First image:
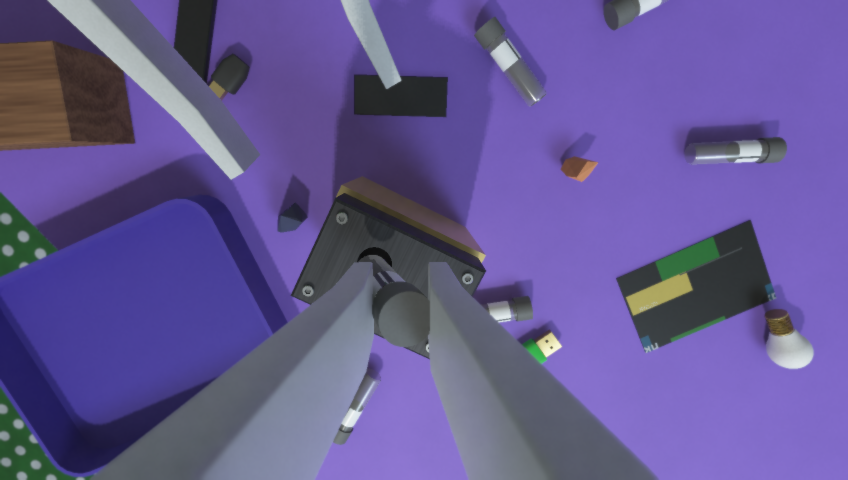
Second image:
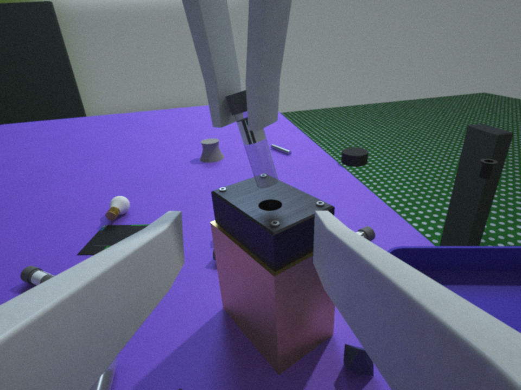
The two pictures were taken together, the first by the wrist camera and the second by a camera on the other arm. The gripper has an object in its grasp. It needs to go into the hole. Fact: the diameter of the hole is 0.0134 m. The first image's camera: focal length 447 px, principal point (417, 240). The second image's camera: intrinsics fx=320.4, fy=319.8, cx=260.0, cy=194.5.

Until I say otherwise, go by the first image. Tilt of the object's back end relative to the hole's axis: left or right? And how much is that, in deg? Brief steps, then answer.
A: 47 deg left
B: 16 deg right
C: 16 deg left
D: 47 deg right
Tip at (371, 270)
30 mm back along its center line: (390, 296)
If it were straight, that would be at (361, 297)
The difference has a component of 28.4 px right
At about 3.52 px/mm, that's 28.4 / 3.52 = 8.1 mm
Its back end leans asin(8.1 / 30) = 16° that way, so its tip points left
Final answer: B

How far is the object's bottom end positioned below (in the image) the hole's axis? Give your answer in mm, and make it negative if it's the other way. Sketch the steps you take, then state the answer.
Tip at (371, 270), hole at (374, 264)
Gap along the axis ≈ 13.1 mm
Pushed straight in, it lands at (374, 262)
Its miss has a component of 2.4 px up in the image
Scale that way ≈ 2.57 px/mm
Offset = 2.4 / 2.57 = 0.9 mm
Final answer: -0.9
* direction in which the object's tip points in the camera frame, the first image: [-0.28, -0.18, 0.94]
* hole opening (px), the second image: (270, 204)
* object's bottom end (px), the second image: (268, 184)
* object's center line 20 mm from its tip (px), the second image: (257, 148)
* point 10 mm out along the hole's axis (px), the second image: (269, 188)
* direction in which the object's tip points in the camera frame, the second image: [0.29, 0.90, 0.31]
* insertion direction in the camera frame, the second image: [0.06, 0.89, 0.45]
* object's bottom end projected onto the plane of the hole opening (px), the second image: (269, 205)

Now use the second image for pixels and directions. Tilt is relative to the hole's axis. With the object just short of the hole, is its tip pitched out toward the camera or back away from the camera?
Out toward the camera

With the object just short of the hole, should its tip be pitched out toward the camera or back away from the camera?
Back away from the camera
